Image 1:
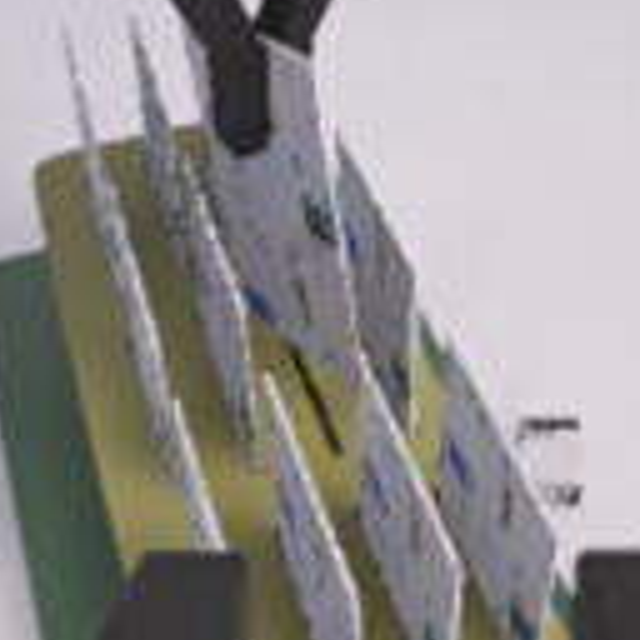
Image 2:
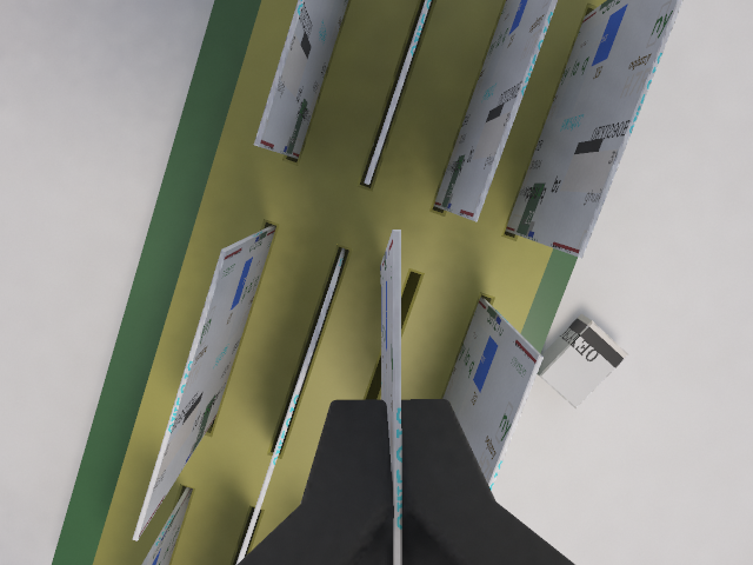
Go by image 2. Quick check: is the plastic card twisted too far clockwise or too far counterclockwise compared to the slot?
counterclockwise
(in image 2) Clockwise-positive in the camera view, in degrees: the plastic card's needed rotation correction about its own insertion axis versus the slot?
19°
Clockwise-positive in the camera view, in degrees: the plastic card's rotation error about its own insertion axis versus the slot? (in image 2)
-19°
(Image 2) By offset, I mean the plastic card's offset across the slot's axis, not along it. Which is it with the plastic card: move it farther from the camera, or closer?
Move it farther from the camera, 2 mm.
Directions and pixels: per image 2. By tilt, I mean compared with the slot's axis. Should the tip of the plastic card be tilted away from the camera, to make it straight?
No
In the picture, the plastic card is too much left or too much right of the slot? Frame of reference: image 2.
Too much right
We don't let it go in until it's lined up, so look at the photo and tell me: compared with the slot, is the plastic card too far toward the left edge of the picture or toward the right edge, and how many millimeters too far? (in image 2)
Toward the right edge, 1 mm
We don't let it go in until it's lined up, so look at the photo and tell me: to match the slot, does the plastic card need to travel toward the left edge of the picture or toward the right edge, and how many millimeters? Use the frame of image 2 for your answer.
Toward the left edge, 1 mm
